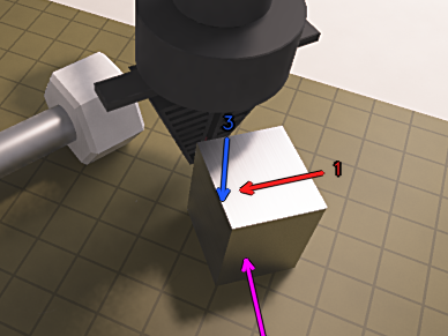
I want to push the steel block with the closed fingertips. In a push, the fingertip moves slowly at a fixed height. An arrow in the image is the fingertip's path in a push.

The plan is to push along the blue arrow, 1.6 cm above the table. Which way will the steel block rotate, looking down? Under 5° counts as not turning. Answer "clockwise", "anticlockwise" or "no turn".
anticlockwise

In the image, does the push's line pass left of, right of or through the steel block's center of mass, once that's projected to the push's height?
Left of it

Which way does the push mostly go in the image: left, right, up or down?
down
